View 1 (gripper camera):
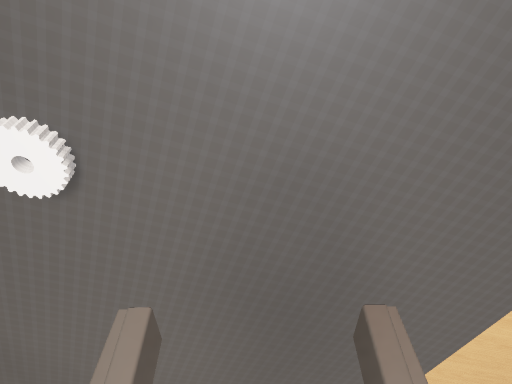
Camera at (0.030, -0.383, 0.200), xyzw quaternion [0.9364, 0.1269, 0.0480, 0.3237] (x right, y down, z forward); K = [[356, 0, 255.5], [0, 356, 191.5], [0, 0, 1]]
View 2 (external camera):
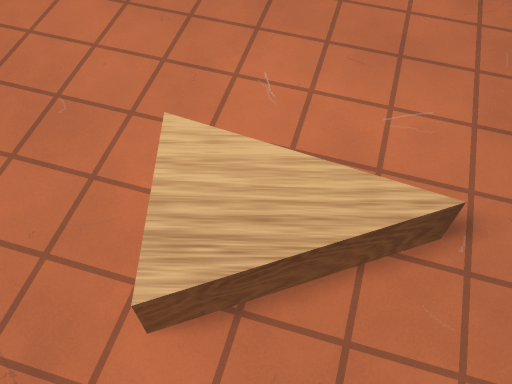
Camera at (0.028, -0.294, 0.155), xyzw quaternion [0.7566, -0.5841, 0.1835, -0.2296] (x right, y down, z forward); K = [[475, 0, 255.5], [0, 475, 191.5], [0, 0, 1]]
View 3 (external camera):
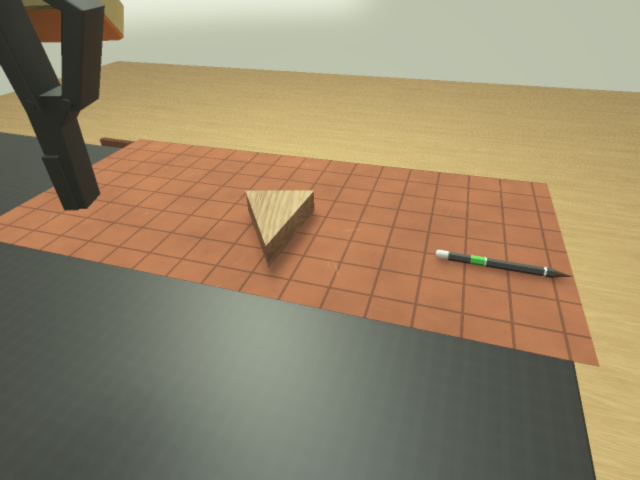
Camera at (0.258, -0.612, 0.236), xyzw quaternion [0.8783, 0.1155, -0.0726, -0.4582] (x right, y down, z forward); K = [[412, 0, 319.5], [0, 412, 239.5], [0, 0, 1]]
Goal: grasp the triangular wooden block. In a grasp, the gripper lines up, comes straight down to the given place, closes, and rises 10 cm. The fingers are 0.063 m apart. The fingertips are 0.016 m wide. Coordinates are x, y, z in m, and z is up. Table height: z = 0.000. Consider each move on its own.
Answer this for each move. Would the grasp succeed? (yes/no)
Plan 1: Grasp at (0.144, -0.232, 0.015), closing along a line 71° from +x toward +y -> no
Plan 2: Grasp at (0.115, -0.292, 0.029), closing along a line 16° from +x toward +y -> no
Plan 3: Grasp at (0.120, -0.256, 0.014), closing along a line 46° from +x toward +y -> no
